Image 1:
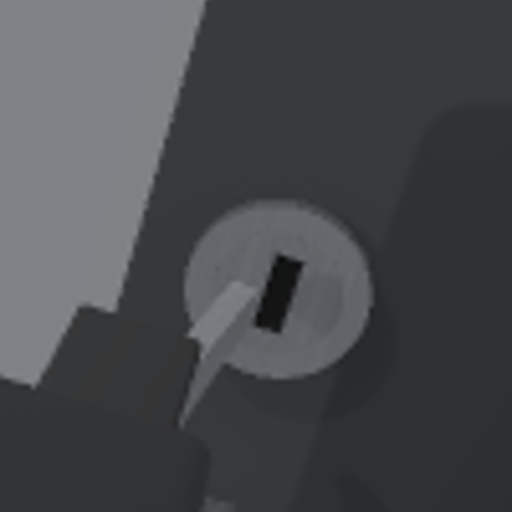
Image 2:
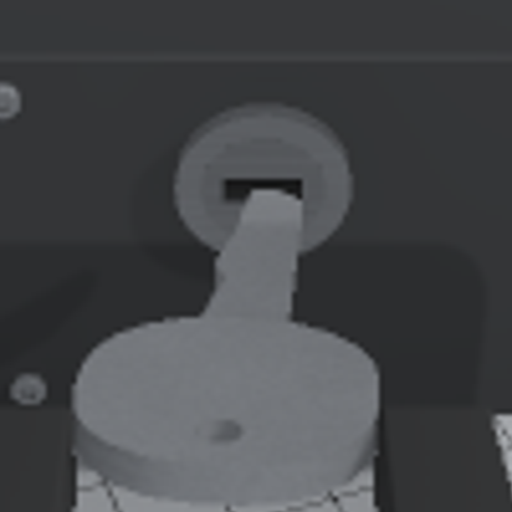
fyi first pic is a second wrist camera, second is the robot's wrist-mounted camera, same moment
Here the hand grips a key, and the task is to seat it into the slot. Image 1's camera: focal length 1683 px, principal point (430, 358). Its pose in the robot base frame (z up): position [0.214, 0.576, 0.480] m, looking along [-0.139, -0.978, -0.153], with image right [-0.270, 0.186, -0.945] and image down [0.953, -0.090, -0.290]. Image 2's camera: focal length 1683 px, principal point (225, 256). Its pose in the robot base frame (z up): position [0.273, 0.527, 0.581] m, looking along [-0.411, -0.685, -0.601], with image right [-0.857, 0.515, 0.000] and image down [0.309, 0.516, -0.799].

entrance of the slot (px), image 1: (278, 294)
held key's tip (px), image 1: (243, 308)
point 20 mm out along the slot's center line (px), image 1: (265, 370)
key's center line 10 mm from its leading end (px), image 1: (212, 347)
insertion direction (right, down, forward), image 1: [-0.02, -0.41, 0.91]
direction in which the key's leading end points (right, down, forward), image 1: [0.22, -0.41, 0.88]
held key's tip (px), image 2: (265, 200)
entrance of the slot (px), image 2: (263, 190)
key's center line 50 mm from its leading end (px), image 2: (224, 423)
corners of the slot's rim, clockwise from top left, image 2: (223, 179), (302, 179), (302, 202), (223, 202)
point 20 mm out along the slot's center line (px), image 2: (266, 297)
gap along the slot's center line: 6.8 mm
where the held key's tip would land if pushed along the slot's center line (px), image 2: (263, 166)
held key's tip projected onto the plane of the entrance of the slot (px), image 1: (248, 284)
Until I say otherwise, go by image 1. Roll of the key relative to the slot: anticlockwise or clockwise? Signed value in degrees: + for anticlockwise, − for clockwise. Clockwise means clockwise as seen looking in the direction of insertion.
0
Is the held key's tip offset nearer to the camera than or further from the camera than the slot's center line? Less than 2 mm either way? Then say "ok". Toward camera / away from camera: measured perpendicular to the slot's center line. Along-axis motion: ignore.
ok
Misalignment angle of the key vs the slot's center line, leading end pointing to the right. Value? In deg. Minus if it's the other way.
+13
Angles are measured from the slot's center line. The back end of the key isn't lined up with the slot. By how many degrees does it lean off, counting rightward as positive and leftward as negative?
-13°
